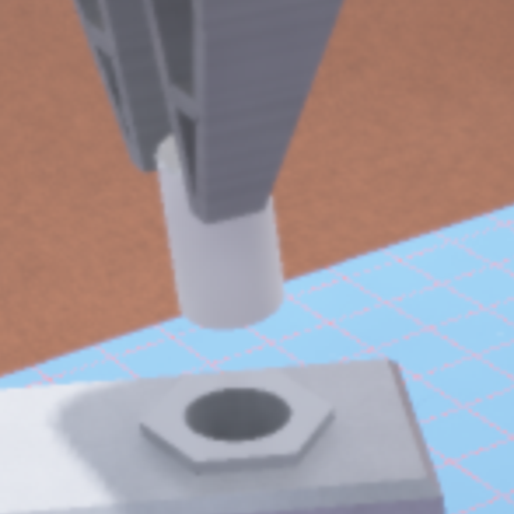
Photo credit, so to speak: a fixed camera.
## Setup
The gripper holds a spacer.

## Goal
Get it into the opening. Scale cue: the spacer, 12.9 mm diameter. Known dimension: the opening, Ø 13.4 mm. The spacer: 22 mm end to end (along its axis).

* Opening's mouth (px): (237, 414)
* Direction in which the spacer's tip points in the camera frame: [0.13, 0.91, 0.39]
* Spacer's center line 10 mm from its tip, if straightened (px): (228, 223)
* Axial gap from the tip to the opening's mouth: 15.1 mm
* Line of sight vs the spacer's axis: 56 deg
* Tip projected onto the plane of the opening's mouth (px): (237, 410)

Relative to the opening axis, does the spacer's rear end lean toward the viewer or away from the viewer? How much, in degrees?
Toward, 8 deg

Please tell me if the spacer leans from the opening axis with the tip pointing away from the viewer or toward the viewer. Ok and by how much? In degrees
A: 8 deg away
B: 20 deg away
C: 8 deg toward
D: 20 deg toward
A
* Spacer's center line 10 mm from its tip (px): (221, 229)
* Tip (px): (232, 299)
